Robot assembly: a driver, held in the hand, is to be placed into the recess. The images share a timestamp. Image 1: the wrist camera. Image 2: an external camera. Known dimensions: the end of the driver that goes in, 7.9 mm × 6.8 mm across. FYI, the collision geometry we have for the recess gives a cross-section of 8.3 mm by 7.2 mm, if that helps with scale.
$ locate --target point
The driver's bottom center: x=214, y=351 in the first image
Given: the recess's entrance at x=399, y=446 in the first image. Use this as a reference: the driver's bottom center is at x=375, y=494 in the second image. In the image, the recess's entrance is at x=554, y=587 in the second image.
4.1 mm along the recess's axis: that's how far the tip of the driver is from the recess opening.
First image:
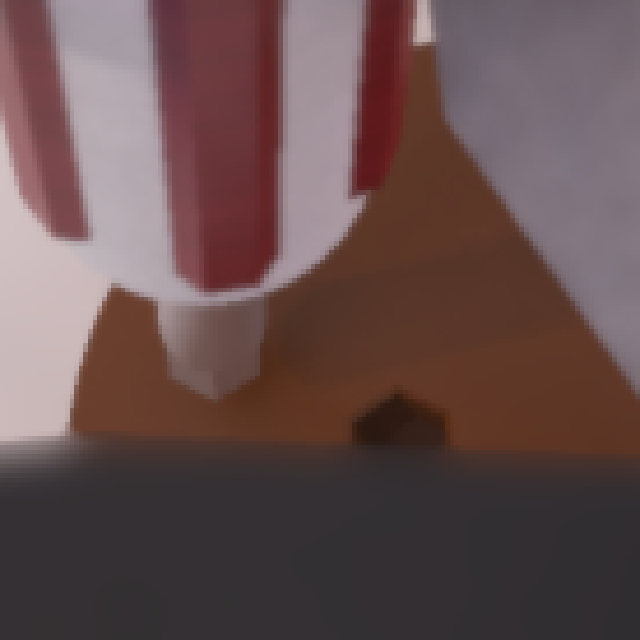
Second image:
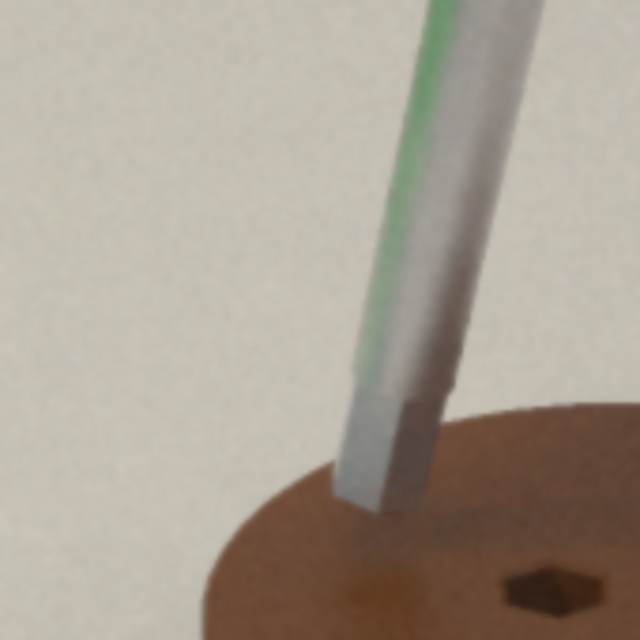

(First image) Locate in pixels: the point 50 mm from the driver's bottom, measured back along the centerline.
x=203, y=161
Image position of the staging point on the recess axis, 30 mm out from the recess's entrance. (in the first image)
x=326, y=357
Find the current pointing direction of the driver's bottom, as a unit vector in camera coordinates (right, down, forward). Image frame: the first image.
[0.00, 0.43, 0.90]
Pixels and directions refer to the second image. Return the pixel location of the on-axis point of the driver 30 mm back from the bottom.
x=459, y=122
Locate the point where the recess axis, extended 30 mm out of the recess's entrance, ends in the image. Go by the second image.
x=566, y=205
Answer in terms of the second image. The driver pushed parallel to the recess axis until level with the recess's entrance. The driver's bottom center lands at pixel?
x=376, y=541
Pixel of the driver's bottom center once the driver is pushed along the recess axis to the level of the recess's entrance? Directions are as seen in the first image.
x=225, y=362
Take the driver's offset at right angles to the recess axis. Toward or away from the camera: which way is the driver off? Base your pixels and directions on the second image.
Away from the camera
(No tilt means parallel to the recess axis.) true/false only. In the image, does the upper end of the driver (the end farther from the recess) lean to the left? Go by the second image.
false
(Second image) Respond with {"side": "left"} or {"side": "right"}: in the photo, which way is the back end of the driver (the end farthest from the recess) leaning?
{"side": "right"}
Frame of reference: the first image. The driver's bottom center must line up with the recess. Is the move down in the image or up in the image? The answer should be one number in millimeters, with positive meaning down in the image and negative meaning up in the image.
7
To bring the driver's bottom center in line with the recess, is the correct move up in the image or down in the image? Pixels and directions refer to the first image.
down
